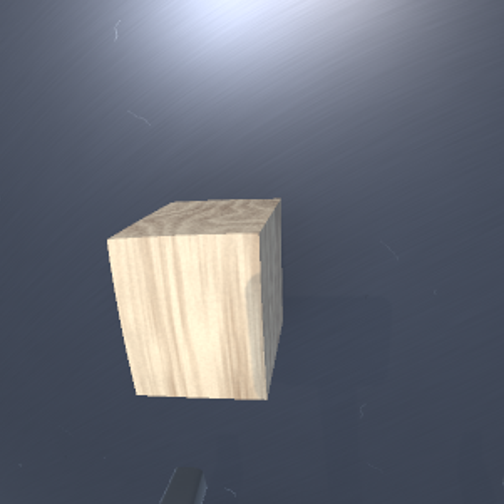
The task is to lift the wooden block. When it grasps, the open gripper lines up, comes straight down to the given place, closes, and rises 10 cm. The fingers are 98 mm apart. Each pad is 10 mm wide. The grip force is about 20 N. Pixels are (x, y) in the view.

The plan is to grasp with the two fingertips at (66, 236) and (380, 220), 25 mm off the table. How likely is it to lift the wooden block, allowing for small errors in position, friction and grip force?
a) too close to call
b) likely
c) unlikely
b
